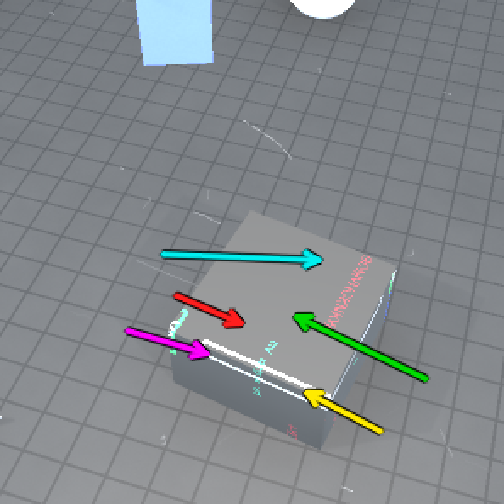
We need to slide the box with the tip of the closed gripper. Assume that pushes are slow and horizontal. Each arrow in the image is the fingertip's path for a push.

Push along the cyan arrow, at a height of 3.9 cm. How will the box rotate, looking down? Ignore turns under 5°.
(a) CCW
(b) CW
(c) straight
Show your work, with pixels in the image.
The push goes from (163, 254) to (318, 260).
In the image, it goes mostly right.
The center of mass is at (284, 324). Projected to the push's height, it's at (285, 306).
The push's line passes above the center of mass.
Pushing right, above the center of mass, turns it clockwise.
Answer: b
